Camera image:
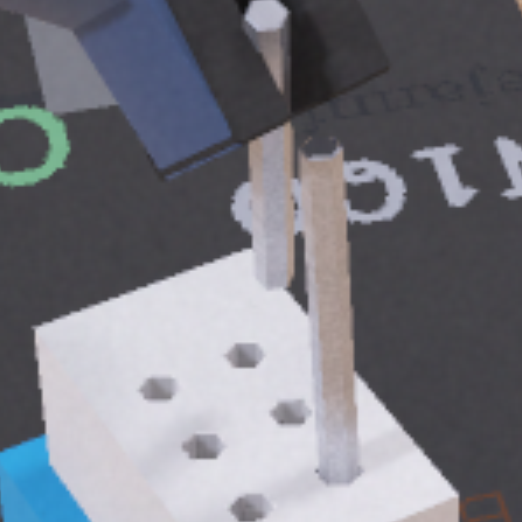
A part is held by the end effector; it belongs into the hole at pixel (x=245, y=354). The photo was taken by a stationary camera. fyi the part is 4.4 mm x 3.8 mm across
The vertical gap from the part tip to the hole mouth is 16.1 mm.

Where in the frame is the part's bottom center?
(274, 275)
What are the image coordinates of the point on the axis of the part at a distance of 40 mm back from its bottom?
(267, 61)
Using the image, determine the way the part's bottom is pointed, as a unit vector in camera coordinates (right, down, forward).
[-0.06, 0.61, 0.79]
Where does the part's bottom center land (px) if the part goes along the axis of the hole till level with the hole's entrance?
(282, 390)
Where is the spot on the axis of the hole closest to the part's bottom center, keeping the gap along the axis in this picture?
(236, 239)
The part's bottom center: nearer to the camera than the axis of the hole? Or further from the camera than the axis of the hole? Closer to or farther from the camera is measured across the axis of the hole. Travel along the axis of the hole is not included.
nearer
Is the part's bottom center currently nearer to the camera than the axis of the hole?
yes
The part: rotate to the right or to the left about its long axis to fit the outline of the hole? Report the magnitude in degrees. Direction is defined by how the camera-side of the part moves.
Can't tell exactly from this view: probably between 24° left and 8° right. A closer look or another angle would help.
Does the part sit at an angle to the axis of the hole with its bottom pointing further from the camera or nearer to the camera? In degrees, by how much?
further, 20°
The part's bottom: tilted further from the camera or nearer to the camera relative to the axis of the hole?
further
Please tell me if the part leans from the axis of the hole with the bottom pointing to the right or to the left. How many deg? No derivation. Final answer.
left, 1°
